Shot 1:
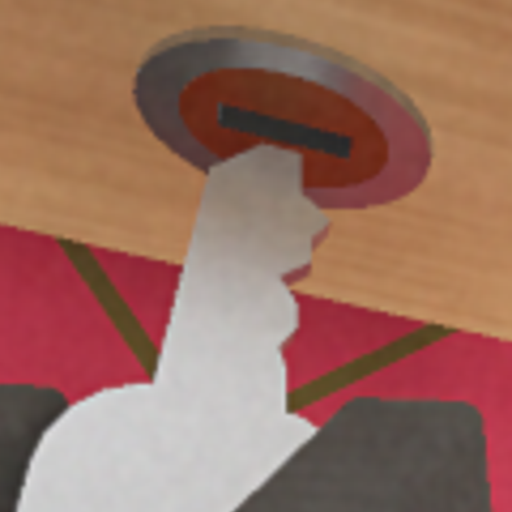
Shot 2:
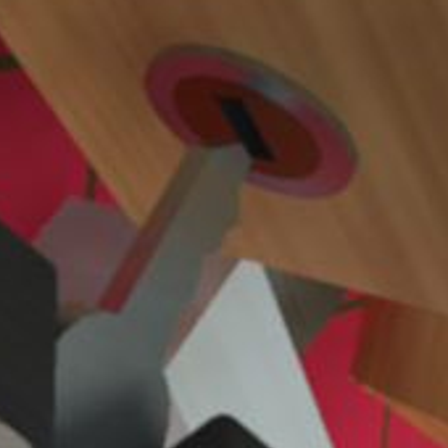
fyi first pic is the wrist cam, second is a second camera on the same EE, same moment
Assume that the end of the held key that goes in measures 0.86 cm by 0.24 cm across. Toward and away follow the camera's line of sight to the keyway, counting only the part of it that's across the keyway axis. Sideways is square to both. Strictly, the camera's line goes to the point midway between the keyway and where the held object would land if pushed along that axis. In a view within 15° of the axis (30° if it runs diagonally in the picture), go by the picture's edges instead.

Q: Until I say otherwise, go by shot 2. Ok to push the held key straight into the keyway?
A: Yes. It's lined up and straight, so guide it straight in.
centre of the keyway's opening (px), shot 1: [285, 131]
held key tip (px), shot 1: [281, 157]
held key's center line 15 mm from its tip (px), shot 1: [237, 343]
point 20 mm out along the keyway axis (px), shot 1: [227, 379]
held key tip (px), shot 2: [235, 149]
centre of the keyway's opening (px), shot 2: [245, 128]
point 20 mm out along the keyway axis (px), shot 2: [139, 317]
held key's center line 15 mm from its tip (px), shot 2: [155, 290]
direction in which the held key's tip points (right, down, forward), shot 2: [0.50, -0.73, 0.45]
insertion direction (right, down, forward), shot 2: [0.50, -0.74, 0.45]
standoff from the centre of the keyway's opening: 2.3 mm
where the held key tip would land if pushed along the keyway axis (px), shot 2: [246, 129]
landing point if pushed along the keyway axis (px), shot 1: [287, 130]
